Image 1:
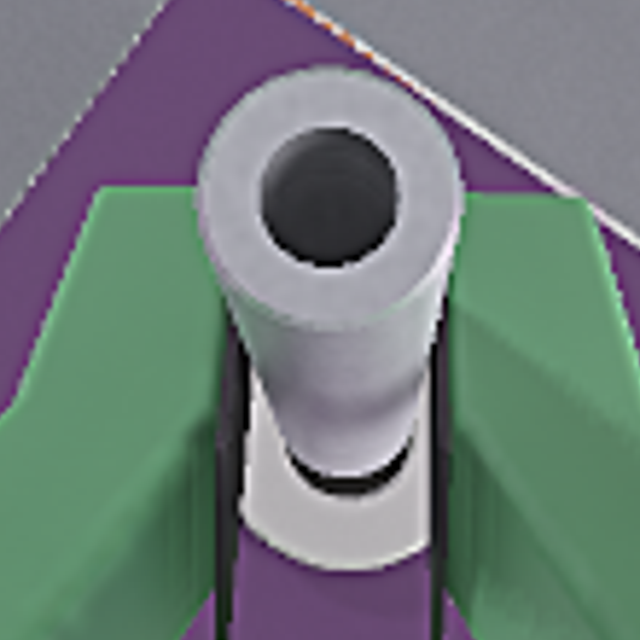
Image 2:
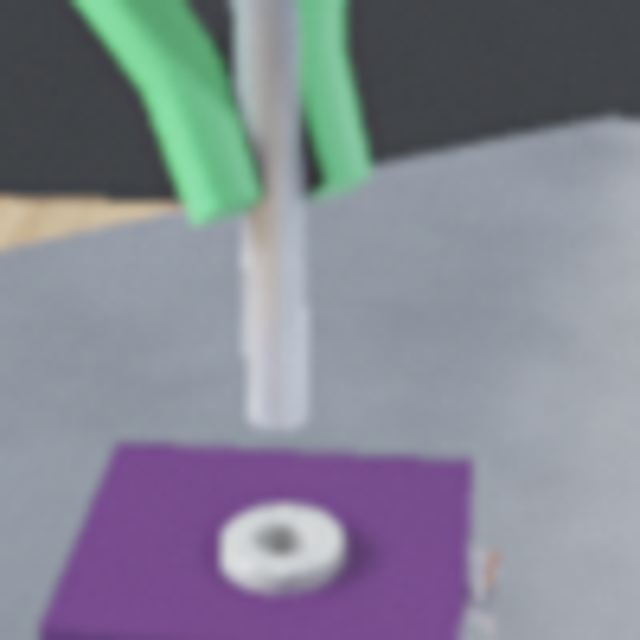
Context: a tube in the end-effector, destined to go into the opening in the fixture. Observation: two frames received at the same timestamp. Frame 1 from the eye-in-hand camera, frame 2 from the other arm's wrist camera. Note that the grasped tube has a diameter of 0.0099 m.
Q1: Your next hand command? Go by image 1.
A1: It's lined up and straight, so push it straight in.

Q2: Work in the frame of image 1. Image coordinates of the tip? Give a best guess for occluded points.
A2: [345, 407]

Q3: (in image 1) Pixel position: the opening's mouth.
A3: [347, 433]

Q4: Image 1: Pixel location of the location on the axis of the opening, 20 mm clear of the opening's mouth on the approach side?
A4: [345, 413]

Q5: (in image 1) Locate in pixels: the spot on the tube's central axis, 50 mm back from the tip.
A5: [339, 332]

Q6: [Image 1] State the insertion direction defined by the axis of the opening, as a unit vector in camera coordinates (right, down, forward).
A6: [0.01, 0.10, 0.99]

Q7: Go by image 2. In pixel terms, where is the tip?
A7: [279, 414]

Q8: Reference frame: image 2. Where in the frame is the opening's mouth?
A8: [282, 538]

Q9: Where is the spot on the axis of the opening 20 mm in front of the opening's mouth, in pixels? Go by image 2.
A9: [279, 443]

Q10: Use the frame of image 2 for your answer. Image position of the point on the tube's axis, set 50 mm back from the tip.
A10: [271, 143]

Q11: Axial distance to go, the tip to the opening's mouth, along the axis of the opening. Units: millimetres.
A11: 25.7 mm

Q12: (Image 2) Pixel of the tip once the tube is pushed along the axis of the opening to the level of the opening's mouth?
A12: [282, 538]

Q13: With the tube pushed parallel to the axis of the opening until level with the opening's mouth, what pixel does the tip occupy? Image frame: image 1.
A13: [347, 432]
